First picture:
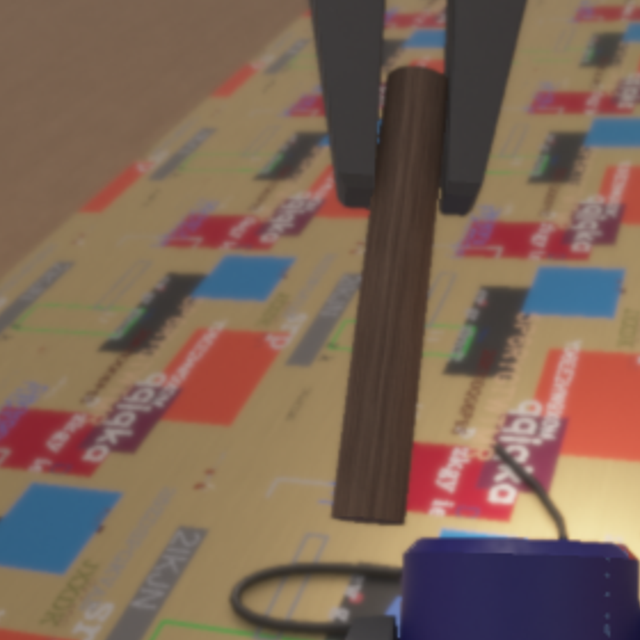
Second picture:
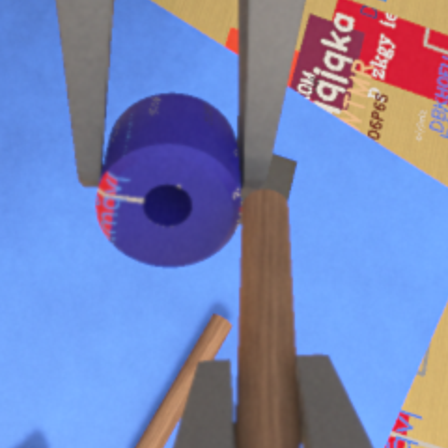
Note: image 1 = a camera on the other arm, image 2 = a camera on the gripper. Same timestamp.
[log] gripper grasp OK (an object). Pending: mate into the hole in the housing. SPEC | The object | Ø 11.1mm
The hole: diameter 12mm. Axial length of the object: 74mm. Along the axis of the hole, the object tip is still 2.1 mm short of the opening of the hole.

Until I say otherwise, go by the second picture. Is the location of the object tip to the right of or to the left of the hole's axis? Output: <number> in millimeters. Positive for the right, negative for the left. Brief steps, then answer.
Leading end at (265, 208), hole at (167, 205)
Gap along the axis ≈ 2.1 mm
Pushed straight in, it lands at (264, 203)
Its miss has a component of 97.3 px to the right
Scale that way ≈ 4.19 px/mm
Offset = 97.3 / 4.19 = 23.2 mm
Answer: 23.2
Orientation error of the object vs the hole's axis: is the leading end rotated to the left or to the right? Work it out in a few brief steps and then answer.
Leading end at (265, 208)
50 mm back along its center line: (267, 369)
If it were straight, that would be at (282, 361)
The difference has a component of 15.6 px to the left
At about 5.46 px/mm, that's 15.6 / 5.46 = 2.9 mm
Its back end leans asin(2.9 / 50) = 3° that way, so its leading end points to the right
Answer: Right
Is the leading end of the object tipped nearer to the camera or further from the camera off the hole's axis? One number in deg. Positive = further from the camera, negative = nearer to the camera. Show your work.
Leading end at (265, 208)
50 mm back along its center line: (267, 369)
If it were straight, that would be at (282, 361)
The difference has a component of 7.8 px further from the camera
At about 4.2 px/mm, that's 7.8 / 4.2 = 1.9 mm
Its back end leans asin(1.9 / 50) = 2° that way, so its leading end points nearer to the camera
Answer: -2
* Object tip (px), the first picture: (367, 521)
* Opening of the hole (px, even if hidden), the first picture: (523, 541)
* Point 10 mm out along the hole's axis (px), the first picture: (524, 472)
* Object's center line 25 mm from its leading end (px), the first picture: (386, 356)
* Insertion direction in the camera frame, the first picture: [-0.03, 0.95, -0.32]
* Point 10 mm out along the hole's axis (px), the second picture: (165, 229)
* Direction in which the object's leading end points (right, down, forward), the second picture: [0.05, -0.45, 0.89]
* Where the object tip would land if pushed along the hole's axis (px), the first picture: (367, 535)
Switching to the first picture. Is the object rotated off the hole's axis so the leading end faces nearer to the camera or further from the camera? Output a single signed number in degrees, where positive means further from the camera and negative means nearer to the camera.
-2
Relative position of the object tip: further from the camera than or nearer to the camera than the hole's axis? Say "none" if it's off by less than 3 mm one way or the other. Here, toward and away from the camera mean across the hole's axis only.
none
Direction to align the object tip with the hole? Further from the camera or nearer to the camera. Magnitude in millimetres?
Further, 1.5 mm
